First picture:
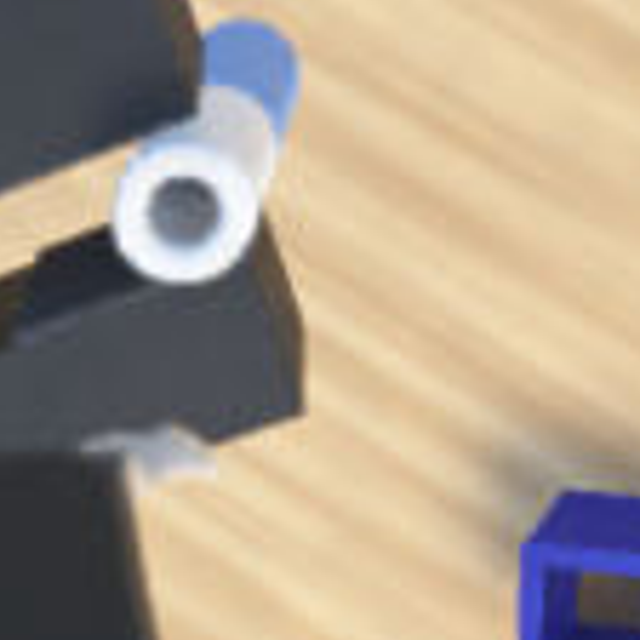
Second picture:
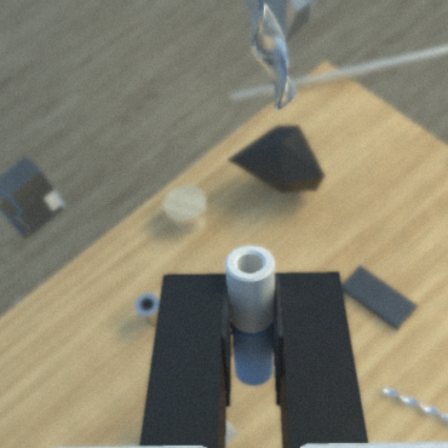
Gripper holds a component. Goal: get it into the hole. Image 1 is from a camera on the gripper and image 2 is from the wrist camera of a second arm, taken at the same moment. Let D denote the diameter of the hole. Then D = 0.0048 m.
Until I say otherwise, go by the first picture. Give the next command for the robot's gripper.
Swing the component's back end 22 deg to the right and 3 deg further from the camera, pivoting on its leading end. Shift the component 5.1 mm to the left and 3.0 mm nearer to the camera. Then push it straight in.

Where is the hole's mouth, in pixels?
[181, 213]

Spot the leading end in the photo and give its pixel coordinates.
[186, 452]

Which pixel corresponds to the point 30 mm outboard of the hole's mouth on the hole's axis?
[111, 376]

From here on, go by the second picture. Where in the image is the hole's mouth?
[249, 261]

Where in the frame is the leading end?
[285, 98]

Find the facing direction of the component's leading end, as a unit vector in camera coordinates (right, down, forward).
[0.29, 0.32, 0.90]

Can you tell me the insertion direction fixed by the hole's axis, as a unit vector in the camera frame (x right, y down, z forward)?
[0.02, 0.58, 0.82]

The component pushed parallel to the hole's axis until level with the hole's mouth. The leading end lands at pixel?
[281, 252]

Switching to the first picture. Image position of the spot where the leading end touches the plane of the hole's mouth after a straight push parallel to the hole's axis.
[242, 286]

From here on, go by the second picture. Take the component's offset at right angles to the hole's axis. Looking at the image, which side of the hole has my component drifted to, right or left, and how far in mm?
Right, 5.5 mm

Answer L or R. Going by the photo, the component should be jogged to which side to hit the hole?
L

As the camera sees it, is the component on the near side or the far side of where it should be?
the far side

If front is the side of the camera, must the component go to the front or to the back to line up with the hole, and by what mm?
To the front, 2.1 mm.
